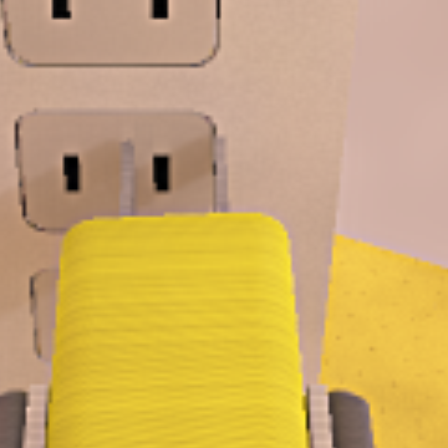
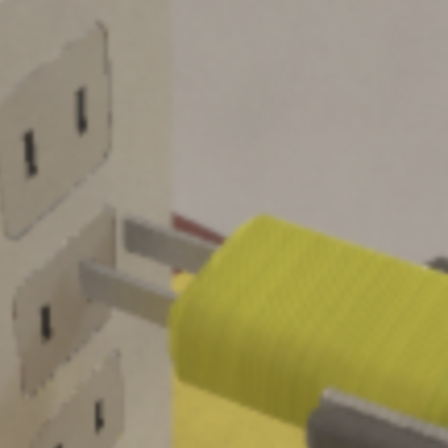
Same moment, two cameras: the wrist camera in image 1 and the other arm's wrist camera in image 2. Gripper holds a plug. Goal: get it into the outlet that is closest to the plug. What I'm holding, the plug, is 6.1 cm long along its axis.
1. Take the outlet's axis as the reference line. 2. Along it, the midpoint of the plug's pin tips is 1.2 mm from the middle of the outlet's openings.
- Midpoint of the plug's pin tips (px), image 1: (174, 154)
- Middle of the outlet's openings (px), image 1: (116, 174)
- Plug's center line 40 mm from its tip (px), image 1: (177, 373)
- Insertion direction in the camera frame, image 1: [0.00, -0.68, 0.74]
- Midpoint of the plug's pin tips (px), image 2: (102, 253)
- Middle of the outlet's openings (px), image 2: (68, 302)
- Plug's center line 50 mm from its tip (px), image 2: (399, 361)
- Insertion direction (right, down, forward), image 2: [-0.85, -0.37, 0.38]
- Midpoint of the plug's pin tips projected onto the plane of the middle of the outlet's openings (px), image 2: (96, 251)
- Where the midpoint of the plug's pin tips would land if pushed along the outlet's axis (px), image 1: (174, 149)

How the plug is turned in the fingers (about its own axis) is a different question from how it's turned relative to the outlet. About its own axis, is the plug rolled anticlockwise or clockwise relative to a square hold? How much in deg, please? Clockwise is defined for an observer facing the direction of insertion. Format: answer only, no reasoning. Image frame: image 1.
Anticlockwise, 2.9°

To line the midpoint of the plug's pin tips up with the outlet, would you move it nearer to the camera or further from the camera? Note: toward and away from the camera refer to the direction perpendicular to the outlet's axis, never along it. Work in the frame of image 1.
Further

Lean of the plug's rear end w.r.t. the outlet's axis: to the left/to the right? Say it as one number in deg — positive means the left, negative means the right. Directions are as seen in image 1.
-0.5

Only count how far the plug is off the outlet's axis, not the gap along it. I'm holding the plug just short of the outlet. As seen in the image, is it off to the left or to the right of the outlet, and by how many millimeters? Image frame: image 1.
To the right, 8.1 mm

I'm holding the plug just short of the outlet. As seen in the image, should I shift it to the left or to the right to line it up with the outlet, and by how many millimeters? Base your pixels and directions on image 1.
To the left, 8.1 mm
